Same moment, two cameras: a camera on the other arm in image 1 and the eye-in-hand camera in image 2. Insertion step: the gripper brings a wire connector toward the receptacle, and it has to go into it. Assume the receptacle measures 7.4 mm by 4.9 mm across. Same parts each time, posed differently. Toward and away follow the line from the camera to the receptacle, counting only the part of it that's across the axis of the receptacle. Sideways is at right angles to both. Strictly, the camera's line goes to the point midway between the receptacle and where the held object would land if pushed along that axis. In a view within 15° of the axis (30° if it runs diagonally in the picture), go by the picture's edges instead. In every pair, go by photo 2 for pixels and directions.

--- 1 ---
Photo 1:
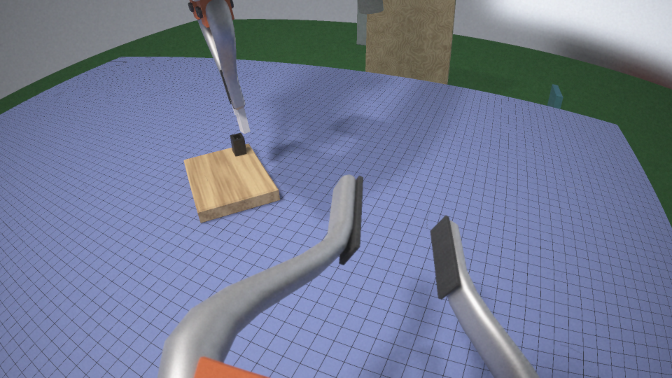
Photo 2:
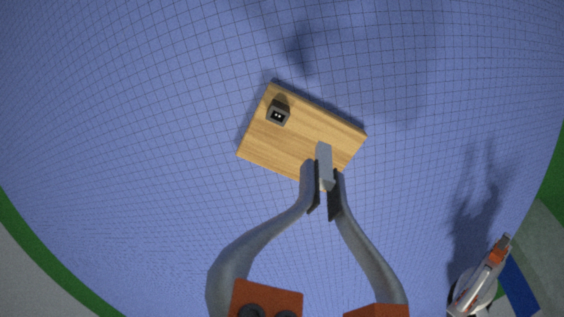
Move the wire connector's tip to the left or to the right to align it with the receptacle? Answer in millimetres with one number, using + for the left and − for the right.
21
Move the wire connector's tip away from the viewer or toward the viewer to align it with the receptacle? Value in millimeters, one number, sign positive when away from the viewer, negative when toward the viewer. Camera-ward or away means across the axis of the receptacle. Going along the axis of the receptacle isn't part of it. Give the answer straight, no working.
-13
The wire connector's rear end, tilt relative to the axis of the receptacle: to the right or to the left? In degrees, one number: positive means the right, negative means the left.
-8
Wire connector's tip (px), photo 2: [323, 145]

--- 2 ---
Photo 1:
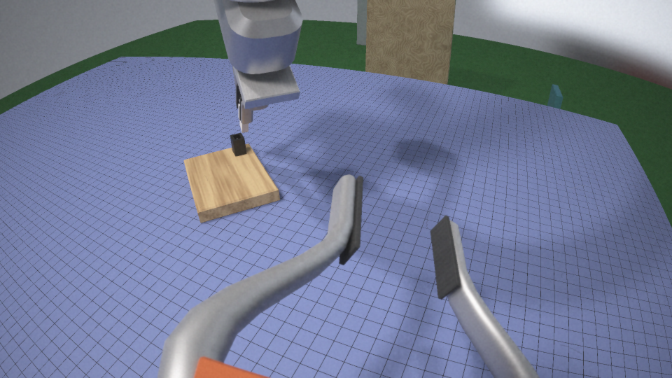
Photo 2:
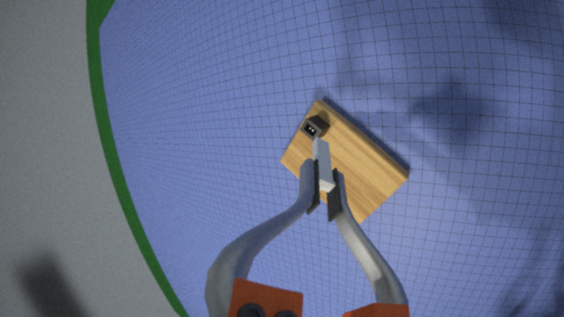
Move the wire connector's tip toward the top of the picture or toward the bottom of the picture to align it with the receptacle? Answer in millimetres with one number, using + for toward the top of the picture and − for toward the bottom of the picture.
8
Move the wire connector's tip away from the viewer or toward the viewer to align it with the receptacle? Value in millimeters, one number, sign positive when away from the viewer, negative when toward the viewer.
8
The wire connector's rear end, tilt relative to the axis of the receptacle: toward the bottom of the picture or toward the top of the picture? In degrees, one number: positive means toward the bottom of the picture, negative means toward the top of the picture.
31
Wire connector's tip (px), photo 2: [320, 142]

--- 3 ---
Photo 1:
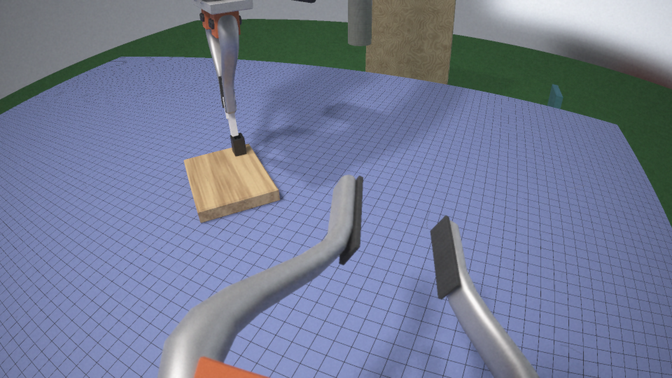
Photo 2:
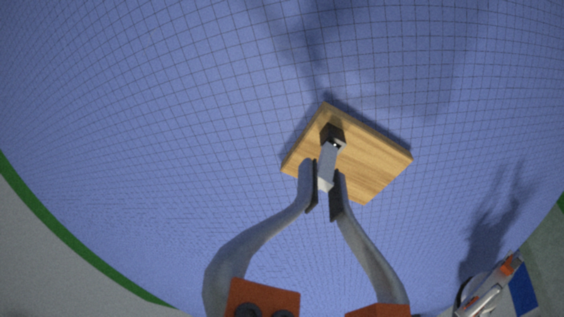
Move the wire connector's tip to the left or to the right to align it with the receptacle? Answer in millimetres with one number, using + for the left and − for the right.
-2
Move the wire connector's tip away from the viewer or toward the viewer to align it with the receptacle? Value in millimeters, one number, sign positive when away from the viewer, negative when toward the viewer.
0
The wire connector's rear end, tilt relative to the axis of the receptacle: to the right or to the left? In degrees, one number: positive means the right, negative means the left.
-10
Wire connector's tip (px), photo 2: [329, 147]

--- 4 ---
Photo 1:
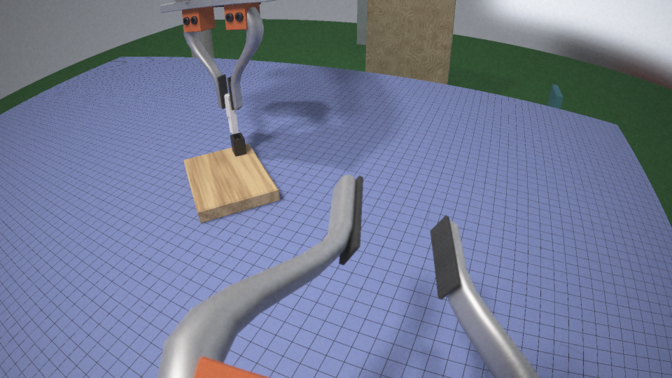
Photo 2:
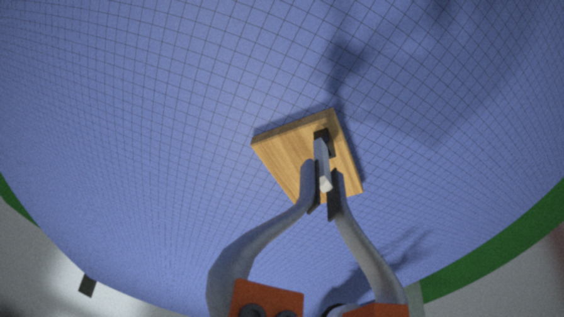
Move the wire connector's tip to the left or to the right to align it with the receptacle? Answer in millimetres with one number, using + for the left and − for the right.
-2
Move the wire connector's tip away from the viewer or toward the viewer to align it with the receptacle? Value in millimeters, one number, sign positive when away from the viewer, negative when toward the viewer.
6
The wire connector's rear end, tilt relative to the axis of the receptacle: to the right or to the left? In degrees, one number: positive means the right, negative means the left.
0
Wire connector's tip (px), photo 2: [320, 144]

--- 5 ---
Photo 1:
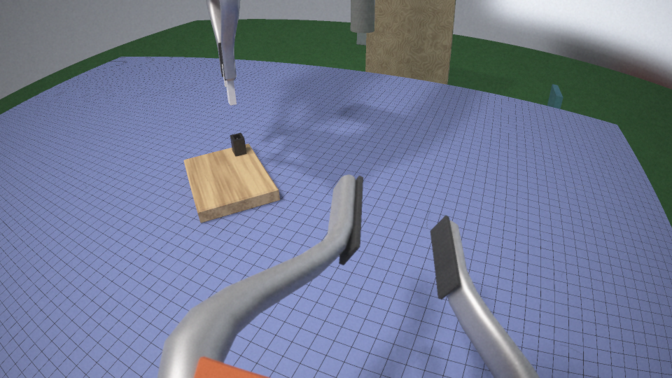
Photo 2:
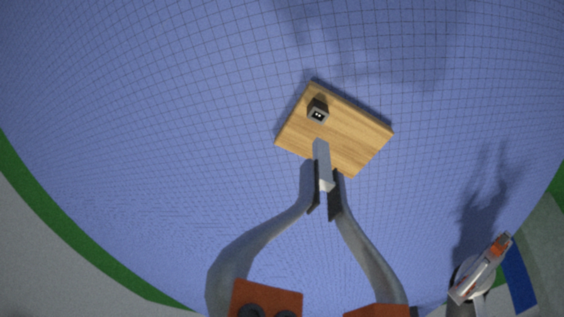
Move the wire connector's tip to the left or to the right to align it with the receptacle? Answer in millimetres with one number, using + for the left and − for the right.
0
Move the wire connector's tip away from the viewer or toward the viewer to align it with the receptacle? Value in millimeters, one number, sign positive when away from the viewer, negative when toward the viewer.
0
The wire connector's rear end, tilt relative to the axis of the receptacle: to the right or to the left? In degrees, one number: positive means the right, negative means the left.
0
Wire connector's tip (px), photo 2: [320, 142]

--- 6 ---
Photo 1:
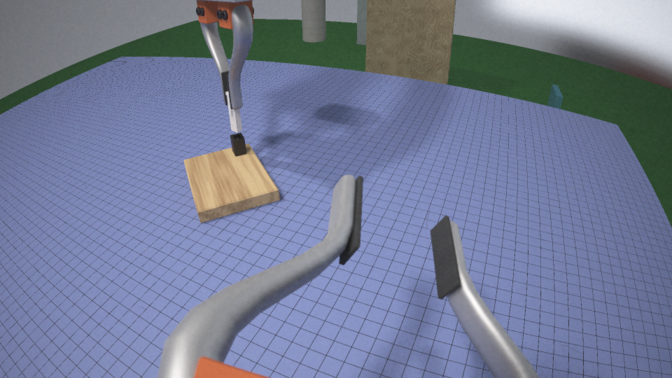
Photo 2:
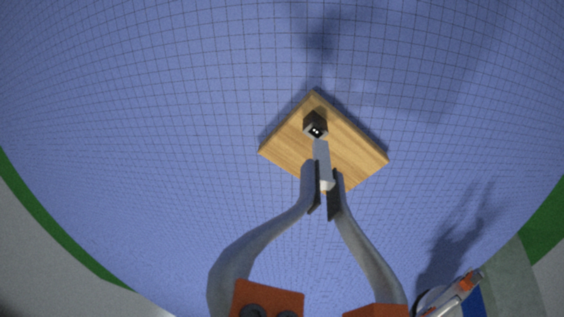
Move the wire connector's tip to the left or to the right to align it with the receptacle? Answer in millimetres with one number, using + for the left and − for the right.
2
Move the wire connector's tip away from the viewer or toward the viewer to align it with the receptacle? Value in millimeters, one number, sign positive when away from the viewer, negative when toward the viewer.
-2
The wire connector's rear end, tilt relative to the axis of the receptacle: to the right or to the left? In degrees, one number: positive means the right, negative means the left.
1
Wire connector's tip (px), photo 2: [319, 142]
